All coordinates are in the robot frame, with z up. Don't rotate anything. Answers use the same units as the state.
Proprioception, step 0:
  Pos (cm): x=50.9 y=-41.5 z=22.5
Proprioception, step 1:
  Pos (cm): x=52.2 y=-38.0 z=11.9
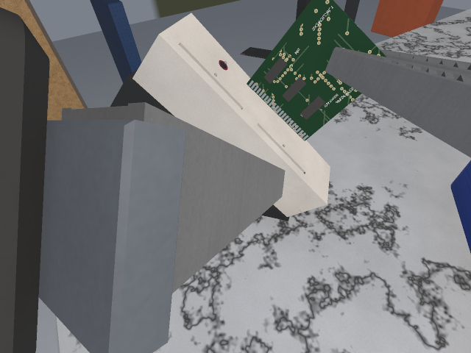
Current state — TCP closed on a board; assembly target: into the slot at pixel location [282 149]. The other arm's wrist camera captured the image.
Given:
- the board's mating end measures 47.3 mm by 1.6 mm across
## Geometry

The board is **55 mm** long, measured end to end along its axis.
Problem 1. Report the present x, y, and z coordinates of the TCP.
x=52.2 y=-38.0 z=11.9

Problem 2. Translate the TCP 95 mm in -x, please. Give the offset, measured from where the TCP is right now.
x=-9.5 y=0.0 z=0.0
